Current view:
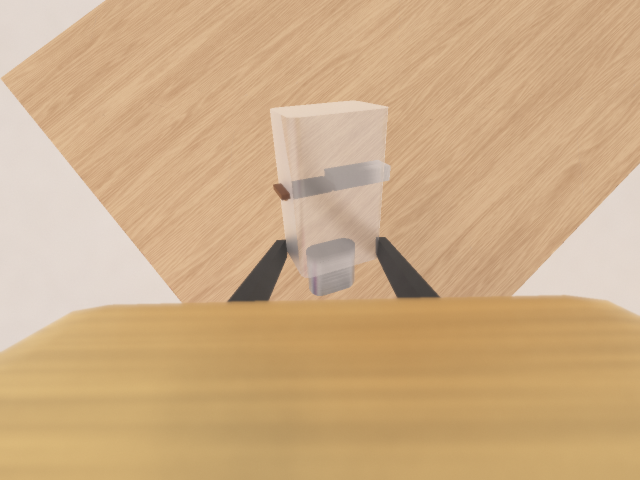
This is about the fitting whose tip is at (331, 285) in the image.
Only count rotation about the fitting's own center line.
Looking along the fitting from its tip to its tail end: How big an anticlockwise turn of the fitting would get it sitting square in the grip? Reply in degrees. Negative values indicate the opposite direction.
23
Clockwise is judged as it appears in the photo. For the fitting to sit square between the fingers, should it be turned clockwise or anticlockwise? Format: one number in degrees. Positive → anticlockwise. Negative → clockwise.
-23
